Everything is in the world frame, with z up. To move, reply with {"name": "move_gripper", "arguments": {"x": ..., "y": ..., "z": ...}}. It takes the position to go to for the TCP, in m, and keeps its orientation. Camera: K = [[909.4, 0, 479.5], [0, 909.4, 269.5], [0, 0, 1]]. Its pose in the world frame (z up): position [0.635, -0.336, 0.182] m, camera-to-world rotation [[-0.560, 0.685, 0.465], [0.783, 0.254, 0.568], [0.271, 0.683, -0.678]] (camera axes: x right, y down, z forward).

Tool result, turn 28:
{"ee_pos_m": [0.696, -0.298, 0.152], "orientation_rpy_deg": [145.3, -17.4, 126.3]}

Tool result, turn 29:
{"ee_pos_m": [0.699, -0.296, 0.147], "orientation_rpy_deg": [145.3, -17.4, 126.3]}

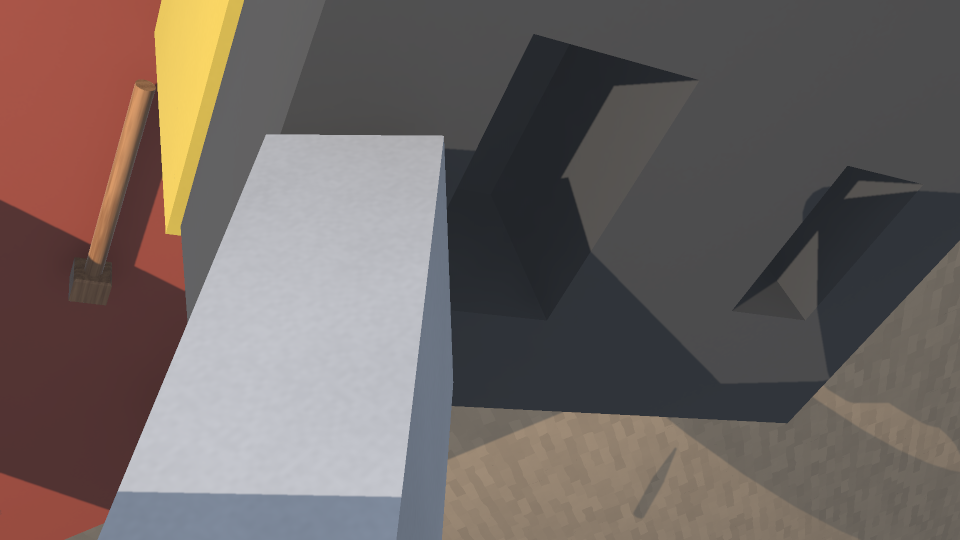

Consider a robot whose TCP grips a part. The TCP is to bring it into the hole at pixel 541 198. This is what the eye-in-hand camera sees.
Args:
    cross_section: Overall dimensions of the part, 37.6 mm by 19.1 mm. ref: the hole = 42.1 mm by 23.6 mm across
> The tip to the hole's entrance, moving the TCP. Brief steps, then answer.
Now at [0.699, -0.296, 0.147]
Move by [-0.015, 0.018, -0.005]
x: 0.699 - 0.015 = 0.684
y: -0.296 + 0.018 = -0.278
z: 0.147 - 0.005 = 0.142
Answer: {"name": "move_gripper", "arguments": {"x": 0.684, "y": -0.278, "z": 0.142}}
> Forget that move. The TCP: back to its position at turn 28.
{"name": "move_gripper", "arguments": {"x": 0.696, "y": -0.298, "z": 0.152}}
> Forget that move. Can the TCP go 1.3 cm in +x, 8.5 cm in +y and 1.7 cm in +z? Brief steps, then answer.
Now at [0.699, -0.296, 0.147]
Move by [0.013, 0.085, 0.017]
x: 0.699 + 0.013 = 0.712
y: -0.296 + 0.085 = -0.211
z: 0.147 + 0.017 = 0.164
Answer: {"name": "move_gripper", "arguments": {"x": 0.712, "y": -0.211, "z": 0.164}}
